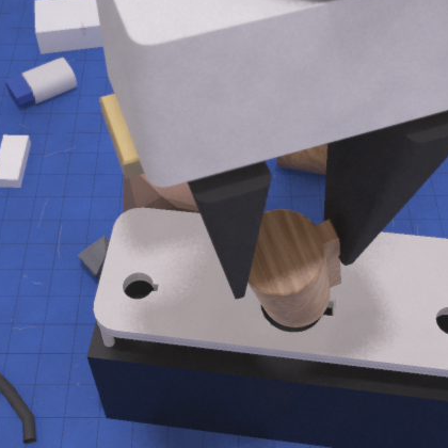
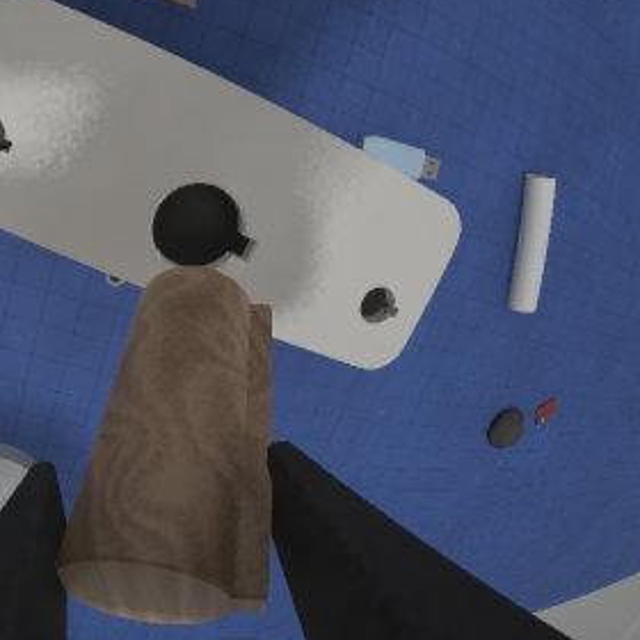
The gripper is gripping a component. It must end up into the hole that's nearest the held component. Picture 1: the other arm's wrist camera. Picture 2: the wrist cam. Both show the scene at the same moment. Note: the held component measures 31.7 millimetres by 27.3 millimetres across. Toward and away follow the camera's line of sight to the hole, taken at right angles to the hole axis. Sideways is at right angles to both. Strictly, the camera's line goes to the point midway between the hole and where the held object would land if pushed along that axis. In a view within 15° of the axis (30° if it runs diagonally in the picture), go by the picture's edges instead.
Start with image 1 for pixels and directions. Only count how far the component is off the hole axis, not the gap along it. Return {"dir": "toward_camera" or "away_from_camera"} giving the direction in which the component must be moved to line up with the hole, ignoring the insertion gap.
{"dir": "away_from_camera"}

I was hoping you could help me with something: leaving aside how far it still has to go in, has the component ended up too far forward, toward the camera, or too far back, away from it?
forward

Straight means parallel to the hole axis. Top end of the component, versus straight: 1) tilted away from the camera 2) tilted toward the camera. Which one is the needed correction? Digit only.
1

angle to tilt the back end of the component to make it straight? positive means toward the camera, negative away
-21°

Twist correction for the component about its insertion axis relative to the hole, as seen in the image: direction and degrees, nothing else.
clockwise 27°

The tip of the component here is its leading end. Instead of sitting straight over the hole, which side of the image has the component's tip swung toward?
Right

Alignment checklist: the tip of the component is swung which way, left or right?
right

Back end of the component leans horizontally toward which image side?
Left
